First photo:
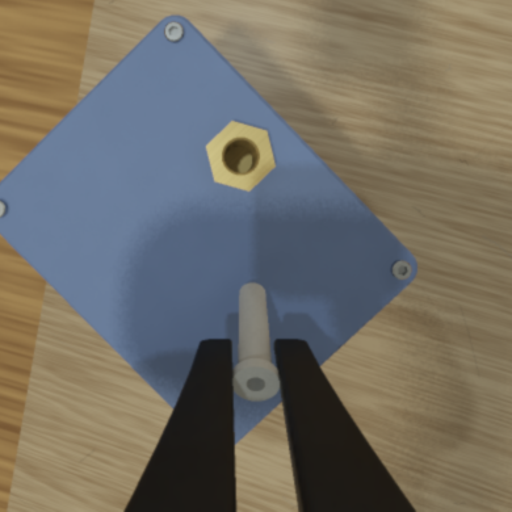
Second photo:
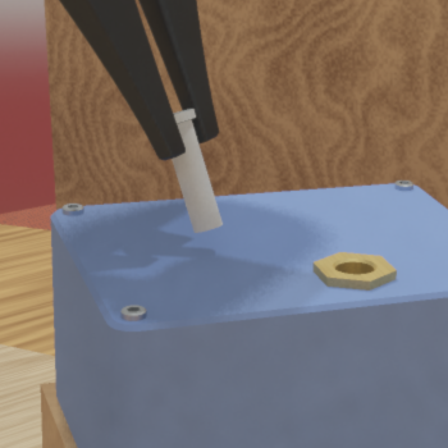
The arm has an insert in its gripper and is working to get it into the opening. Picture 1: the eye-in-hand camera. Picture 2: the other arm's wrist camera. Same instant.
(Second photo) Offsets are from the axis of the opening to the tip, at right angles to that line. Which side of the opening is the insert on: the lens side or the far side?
the far side
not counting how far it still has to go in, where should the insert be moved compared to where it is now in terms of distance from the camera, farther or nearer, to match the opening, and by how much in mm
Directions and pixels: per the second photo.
nearer, 13.0 mm
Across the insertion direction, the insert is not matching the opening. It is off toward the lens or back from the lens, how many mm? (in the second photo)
Back from the lens, 13.0 mm.
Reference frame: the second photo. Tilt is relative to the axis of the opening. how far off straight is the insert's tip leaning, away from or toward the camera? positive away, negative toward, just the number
-11.1°
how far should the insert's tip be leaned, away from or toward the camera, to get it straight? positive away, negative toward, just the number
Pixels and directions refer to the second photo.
+11.1°
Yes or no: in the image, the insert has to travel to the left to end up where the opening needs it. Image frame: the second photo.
No
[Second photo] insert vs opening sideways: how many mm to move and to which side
34.0 mm, right
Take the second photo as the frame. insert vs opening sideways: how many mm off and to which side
34.0 mm, left
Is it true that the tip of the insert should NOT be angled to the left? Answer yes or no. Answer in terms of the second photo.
no
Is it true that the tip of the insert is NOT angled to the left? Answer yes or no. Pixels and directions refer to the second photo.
yes
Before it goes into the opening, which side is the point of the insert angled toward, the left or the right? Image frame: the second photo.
It's angled toward the right.
